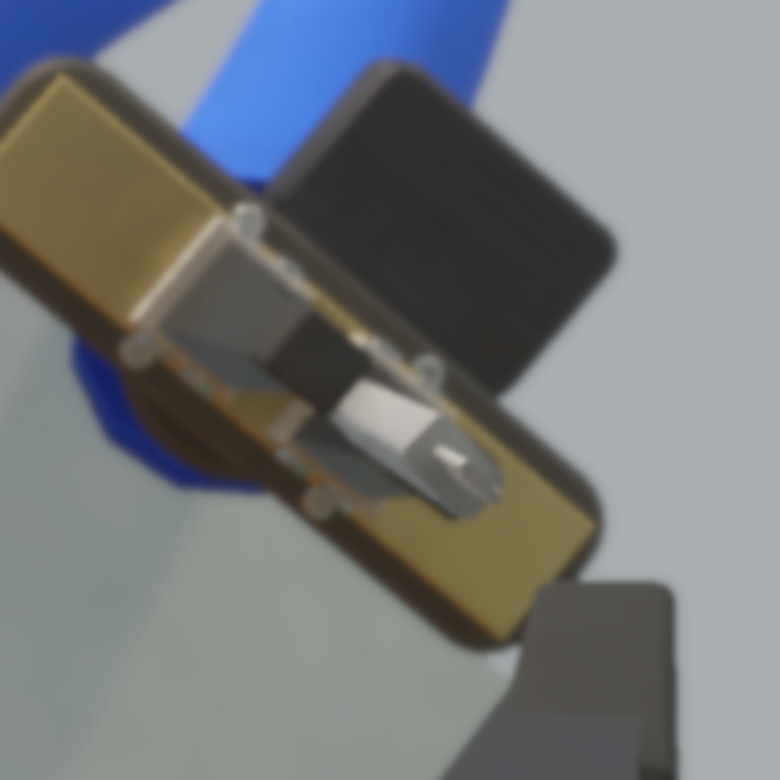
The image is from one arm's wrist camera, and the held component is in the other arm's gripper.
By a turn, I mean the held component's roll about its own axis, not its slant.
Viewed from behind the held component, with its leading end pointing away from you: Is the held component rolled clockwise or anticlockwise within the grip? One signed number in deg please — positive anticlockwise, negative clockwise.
+5
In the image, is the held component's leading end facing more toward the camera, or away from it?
toward
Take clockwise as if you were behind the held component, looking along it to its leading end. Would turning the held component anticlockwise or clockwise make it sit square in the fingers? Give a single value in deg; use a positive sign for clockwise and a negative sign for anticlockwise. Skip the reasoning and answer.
+5
